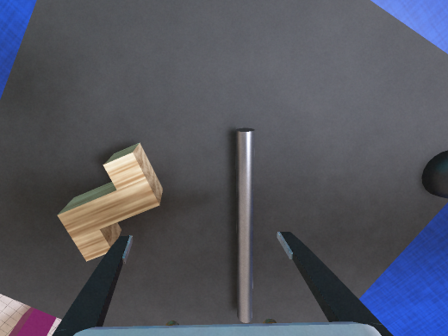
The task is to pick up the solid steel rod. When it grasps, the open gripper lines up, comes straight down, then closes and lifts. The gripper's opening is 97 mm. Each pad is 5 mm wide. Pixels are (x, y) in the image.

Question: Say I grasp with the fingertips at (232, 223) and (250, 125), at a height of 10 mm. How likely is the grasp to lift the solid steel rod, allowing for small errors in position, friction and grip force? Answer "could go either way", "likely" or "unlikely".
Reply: unlikely
